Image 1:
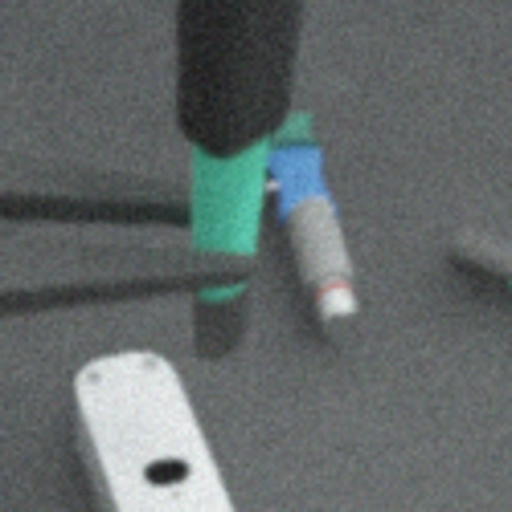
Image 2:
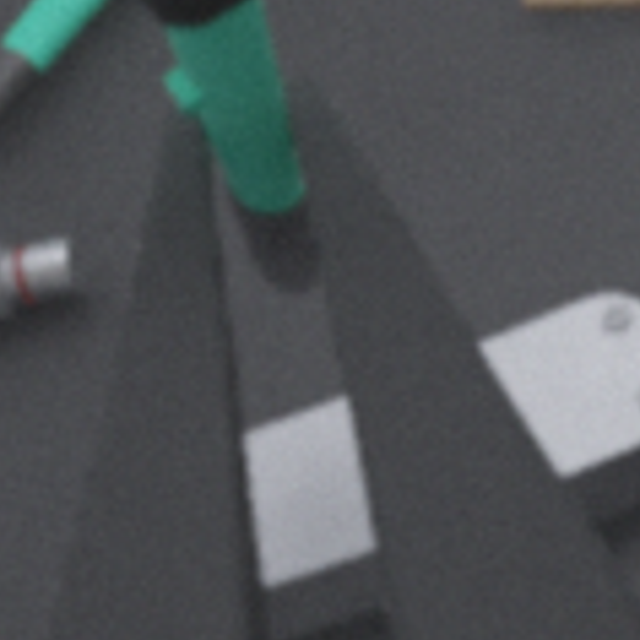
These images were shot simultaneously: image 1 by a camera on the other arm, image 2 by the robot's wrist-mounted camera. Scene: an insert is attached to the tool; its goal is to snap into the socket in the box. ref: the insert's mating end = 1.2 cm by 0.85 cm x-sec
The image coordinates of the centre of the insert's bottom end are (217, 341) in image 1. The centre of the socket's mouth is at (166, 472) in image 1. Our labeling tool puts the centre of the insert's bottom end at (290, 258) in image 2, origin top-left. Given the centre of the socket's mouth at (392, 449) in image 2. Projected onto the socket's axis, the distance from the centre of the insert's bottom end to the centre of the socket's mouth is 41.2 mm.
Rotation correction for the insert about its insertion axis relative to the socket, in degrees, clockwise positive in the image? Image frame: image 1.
+19
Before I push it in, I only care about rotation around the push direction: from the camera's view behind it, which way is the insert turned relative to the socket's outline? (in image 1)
Counterclockwise
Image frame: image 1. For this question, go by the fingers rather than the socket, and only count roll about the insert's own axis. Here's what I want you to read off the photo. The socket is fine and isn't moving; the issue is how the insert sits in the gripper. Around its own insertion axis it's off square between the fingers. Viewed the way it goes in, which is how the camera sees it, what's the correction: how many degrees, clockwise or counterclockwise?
24 degrees clockwise
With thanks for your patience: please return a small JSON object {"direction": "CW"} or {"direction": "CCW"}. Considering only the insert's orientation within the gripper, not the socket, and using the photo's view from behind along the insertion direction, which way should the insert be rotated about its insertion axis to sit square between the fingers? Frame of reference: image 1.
{"direction": "CW"}
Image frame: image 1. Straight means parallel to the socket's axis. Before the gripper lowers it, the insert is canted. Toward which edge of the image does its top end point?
Left
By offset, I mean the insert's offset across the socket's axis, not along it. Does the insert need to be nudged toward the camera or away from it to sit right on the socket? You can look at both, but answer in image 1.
Toward it
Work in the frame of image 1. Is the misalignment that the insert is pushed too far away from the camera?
Yes
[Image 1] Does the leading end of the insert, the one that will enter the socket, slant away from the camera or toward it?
away
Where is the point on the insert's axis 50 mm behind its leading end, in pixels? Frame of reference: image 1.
(229, 165)
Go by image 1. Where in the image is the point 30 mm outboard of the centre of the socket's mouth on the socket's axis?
(175, 389)
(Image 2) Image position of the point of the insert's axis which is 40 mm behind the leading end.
(232, 78)
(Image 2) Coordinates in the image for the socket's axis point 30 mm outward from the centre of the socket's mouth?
(338, 352)
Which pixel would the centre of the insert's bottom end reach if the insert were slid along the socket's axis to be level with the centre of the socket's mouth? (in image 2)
(370, 402)
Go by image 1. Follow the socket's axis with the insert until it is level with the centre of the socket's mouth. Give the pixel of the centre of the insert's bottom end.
(200, 460)
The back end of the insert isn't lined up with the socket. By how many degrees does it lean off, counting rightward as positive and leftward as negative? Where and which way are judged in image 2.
+6°
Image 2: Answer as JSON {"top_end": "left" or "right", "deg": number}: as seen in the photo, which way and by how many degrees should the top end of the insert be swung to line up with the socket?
{"top_end": "left", "deg": 6}
